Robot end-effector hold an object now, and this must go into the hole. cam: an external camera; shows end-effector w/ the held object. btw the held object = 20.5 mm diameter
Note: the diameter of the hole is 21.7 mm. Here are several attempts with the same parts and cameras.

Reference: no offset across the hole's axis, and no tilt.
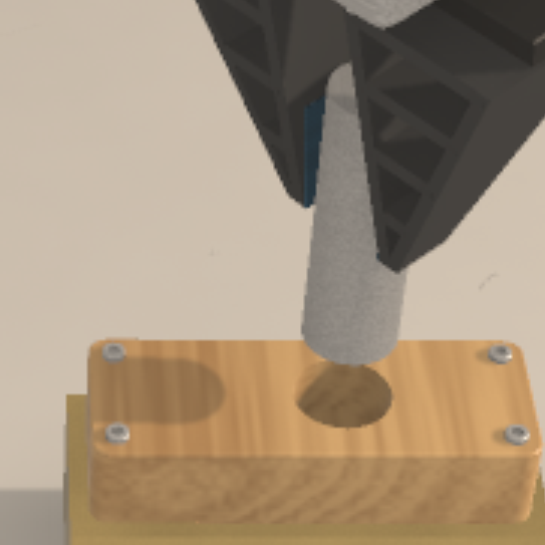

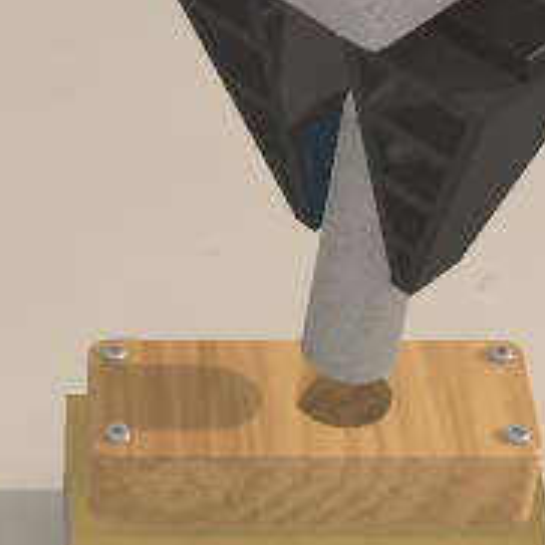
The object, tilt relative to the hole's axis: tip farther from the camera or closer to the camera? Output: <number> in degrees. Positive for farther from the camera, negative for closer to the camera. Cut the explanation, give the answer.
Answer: 0

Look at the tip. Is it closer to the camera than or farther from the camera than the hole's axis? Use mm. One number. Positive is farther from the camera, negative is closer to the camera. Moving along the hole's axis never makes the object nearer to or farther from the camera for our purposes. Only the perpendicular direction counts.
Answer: -1.9
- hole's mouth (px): (342, 393)
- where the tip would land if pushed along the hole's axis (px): (342, 399)

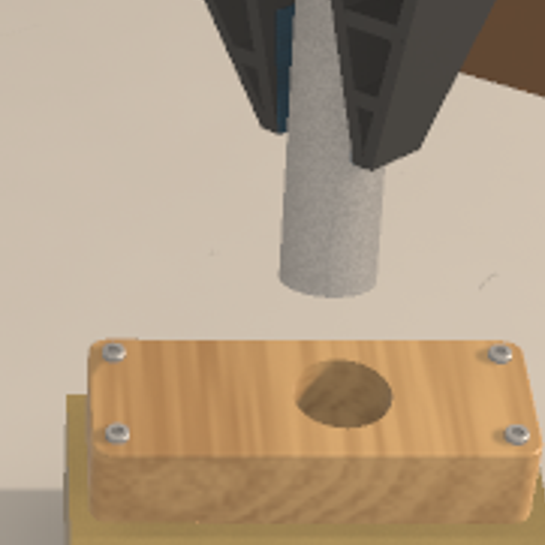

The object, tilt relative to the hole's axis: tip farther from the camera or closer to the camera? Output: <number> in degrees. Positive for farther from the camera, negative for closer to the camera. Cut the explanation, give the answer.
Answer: -17

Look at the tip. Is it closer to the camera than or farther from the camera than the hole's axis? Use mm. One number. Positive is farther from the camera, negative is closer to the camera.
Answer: +3.7
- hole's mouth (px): (342, 393)
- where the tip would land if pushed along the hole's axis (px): (316, 378)

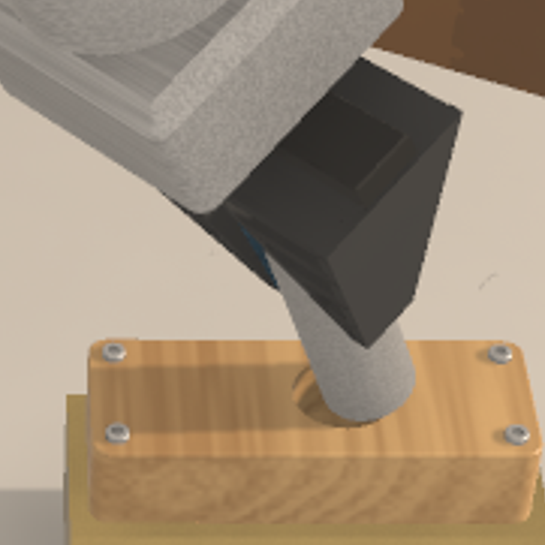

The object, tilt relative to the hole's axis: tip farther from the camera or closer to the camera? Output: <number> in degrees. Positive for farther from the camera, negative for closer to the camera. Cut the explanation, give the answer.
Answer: +12
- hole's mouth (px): (342, 393)
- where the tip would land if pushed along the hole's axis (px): (367, 395)

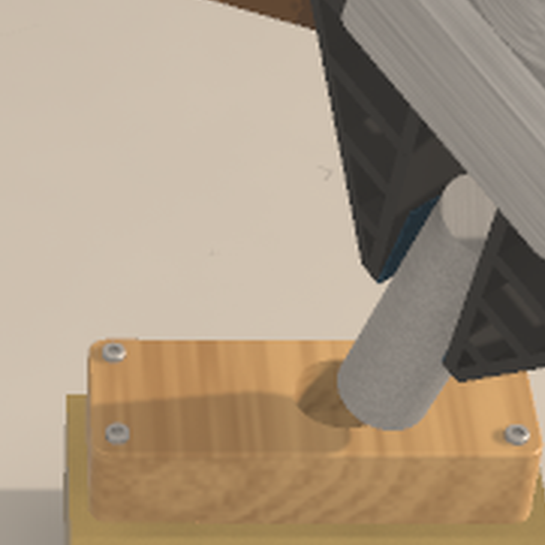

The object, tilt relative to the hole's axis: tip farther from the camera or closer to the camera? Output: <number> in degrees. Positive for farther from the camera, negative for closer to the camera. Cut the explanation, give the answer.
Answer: +13

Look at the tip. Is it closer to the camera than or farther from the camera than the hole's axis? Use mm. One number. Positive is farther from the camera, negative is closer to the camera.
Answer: -8.5
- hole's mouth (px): (342, 393)
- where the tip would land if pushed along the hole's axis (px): (378, 425)
